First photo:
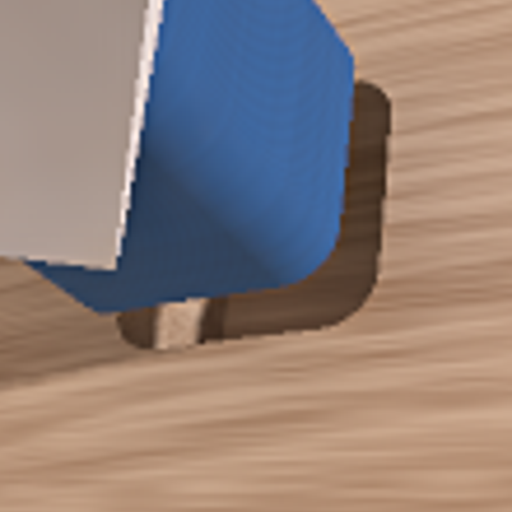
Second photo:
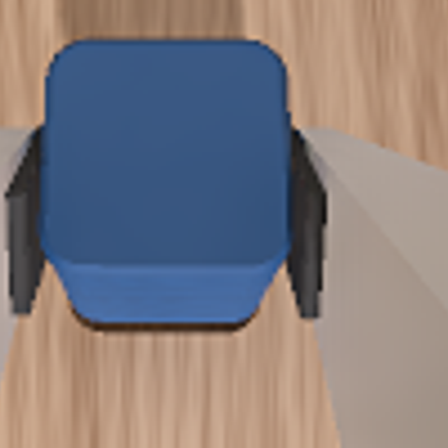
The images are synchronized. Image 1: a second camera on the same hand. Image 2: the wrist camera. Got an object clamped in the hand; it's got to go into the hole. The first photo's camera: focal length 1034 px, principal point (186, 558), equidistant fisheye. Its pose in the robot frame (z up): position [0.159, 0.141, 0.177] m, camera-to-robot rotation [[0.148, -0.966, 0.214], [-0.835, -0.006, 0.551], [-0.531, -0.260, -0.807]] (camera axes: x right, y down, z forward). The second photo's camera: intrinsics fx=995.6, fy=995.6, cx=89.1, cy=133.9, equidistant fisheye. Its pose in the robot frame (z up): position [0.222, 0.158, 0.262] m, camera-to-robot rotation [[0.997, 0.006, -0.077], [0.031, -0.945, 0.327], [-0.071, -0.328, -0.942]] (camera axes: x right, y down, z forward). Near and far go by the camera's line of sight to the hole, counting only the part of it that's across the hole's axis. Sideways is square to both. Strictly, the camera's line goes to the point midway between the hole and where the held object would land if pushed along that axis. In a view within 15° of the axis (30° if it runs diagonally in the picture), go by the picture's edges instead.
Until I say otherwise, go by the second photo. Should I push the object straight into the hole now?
Yes. It's lined up and straight, so push it straight in.

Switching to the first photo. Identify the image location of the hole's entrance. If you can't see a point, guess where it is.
(250, 210)

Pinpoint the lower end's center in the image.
(217, 176)

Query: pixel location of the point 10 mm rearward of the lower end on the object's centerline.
(167, 125)

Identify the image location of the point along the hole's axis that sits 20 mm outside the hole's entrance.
(153, 110)

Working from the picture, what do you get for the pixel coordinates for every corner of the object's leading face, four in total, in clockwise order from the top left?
(129, 102), (353, 43), (330, 277), (83, 315)

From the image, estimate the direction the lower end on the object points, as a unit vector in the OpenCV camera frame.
[0.53, 0.26, 0.81]

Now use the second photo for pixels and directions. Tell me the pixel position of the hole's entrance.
(165, 238)

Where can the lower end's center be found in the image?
(166, 227)

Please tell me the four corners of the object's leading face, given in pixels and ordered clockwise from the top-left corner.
(79, 141), (254, 142), (257, 317), (72, 315)

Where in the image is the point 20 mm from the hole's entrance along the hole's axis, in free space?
(165, 209)

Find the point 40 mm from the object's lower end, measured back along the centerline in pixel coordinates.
(166, 153)

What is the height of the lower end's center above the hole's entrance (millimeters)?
7.2 mm

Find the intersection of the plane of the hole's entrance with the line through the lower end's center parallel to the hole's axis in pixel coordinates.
(166, 237)

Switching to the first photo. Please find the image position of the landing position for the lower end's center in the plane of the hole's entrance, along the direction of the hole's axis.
(249, 209)
